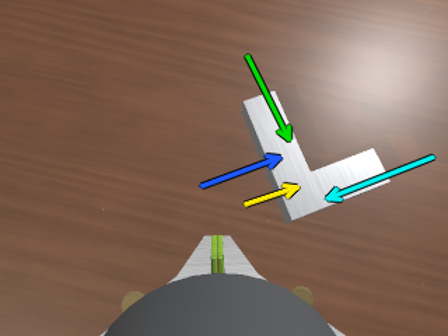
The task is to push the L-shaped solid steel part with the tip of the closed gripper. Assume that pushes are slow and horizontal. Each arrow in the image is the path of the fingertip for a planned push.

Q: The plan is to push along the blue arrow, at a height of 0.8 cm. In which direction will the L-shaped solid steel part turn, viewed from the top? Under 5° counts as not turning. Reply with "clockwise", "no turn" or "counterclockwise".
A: clockwise
